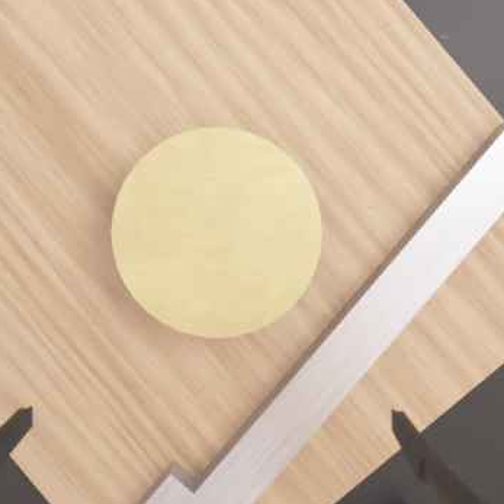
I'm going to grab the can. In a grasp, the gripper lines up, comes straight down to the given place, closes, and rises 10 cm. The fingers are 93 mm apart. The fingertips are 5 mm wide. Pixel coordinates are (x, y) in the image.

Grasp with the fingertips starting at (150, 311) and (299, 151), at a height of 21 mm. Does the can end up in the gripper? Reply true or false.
true
